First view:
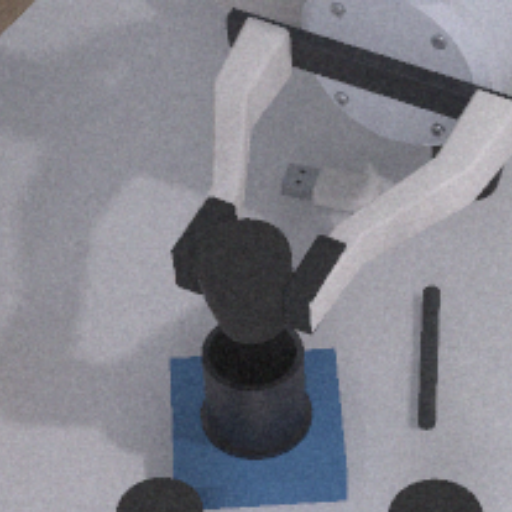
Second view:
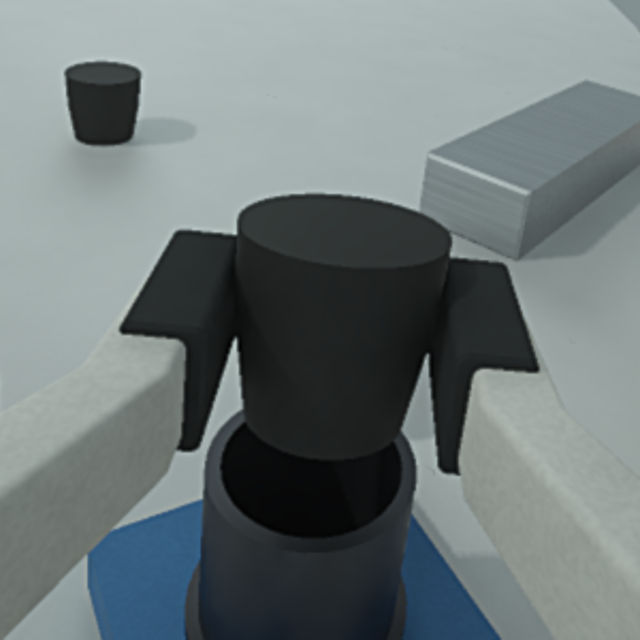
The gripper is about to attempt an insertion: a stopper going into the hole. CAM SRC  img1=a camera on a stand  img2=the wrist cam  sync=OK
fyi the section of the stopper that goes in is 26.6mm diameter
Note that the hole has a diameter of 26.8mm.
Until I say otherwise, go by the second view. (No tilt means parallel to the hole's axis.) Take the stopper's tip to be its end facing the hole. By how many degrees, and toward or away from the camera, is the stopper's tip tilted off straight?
9 degrees, toward the camera.
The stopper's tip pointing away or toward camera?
toward
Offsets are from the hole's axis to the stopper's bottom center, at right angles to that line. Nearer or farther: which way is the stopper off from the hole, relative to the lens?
Nearer
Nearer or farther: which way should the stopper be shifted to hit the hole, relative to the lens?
Farther
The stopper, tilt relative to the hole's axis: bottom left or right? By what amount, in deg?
0°
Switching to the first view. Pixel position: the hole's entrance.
(252, 352)
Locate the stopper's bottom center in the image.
(254, 312)
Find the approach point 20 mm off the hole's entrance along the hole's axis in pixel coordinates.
(249, 305)
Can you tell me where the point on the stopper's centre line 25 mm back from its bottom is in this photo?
(243, 261)
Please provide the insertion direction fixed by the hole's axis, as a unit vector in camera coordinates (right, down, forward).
[0.02, 0.54, 0.84]
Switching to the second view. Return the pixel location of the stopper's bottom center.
(324, 410)
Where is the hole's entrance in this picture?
(312, 461)
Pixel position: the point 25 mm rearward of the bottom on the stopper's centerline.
(344, 238)
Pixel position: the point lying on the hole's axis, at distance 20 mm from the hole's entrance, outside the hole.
(325, 350)
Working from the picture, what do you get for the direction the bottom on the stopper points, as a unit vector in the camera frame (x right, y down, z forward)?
[-0.13, 0.97, 0.20]
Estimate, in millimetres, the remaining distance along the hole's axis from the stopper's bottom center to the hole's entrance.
13 mm
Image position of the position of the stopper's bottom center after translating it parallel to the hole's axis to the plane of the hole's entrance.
(316, 482)
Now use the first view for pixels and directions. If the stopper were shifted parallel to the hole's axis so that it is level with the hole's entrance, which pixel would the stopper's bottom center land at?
(256, 342)
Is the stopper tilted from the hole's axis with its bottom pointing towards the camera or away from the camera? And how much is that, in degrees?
away, 8°
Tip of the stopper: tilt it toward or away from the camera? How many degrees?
Toward, 8°
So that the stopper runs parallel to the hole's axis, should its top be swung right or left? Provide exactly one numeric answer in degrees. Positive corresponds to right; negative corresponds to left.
+5
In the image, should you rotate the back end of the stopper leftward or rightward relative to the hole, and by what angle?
Rightward, 5°
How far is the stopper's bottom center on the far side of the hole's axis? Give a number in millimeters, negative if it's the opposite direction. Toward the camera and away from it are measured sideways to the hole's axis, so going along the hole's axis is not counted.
+4
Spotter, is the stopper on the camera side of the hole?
No
